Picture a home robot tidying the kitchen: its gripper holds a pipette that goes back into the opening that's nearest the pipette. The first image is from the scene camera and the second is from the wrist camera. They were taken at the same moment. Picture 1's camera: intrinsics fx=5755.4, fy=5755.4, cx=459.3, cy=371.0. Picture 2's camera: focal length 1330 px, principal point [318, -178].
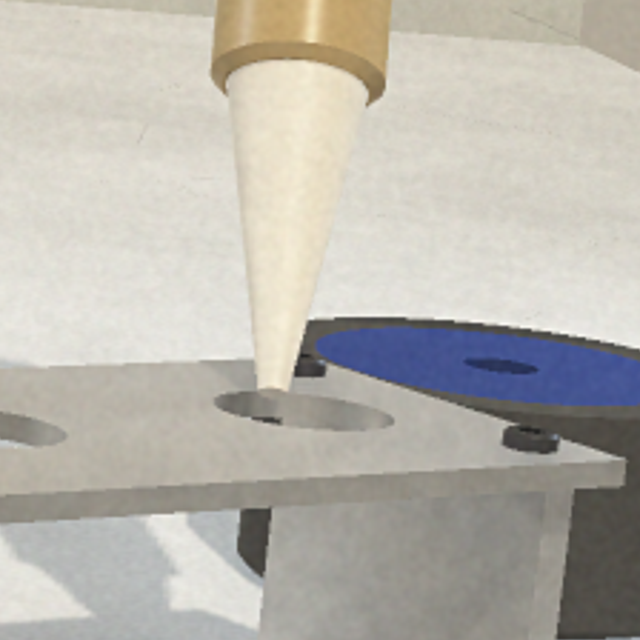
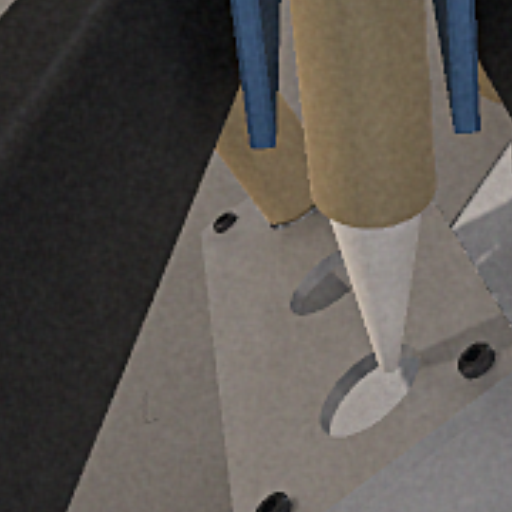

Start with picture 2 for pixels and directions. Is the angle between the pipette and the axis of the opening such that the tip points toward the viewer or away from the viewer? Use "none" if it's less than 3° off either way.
Away

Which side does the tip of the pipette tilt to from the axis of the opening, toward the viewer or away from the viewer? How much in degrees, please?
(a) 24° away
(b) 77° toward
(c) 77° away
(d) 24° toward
a

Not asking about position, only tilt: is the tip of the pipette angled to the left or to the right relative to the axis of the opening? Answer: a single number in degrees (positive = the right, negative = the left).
-22

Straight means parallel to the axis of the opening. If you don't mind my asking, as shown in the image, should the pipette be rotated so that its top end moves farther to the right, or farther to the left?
Its top end should move 22° farther to the left.
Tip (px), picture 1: [272, 392]
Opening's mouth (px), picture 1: [303, 411]
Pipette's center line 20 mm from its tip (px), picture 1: [290, 167]
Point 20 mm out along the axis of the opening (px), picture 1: [331, 166]
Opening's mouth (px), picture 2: [369, 388]
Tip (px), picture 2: [389, 365]
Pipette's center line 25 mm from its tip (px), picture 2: [375, 205]
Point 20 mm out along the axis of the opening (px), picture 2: [277, 264]
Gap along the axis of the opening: 1 mm
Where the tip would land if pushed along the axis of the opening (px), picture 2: [392, 369]
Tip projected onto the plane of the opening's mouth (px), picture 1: [271, 401]
